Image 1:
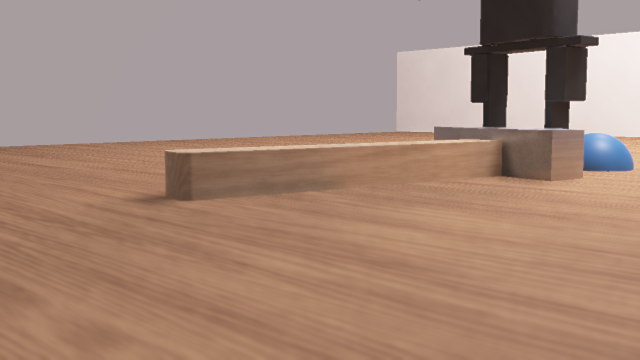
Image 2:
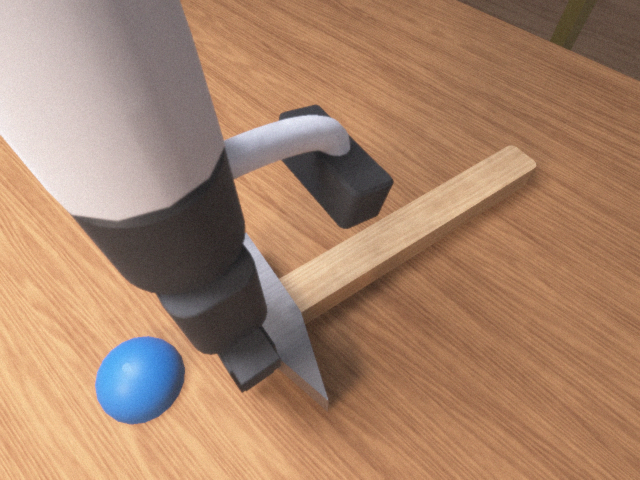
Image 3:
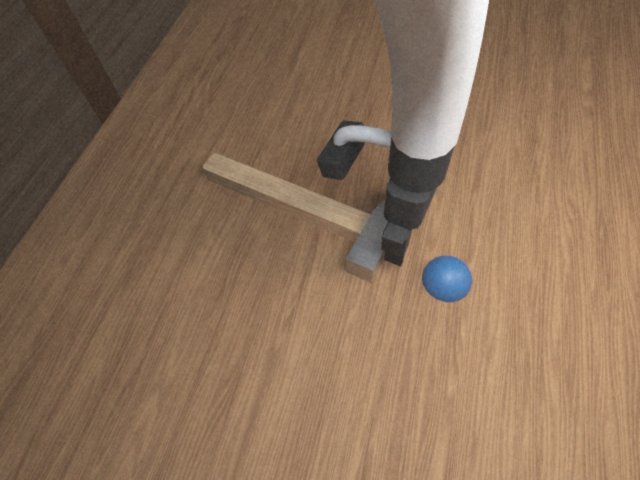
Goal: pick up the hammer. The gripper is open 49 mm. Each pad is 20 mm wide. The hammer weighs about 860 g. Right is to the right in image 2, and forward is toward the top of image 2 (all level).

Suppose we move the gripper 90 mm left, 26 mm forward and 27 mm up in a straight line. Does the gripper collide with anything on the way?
No
